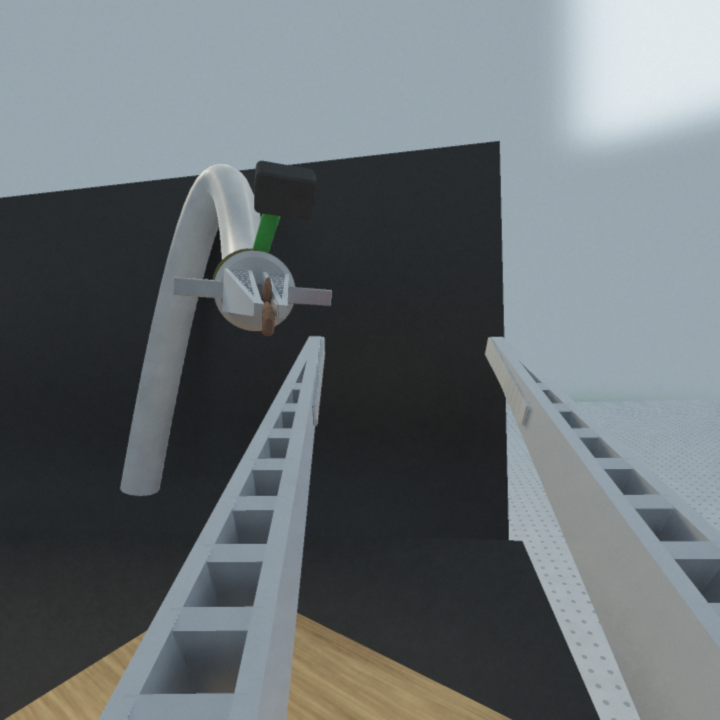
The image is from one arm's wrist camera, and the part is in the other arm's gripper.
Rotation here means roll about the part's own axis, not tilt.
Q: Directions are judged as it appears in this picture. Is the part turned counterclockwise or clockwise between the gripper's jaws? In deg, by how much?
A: 0.0 degrees
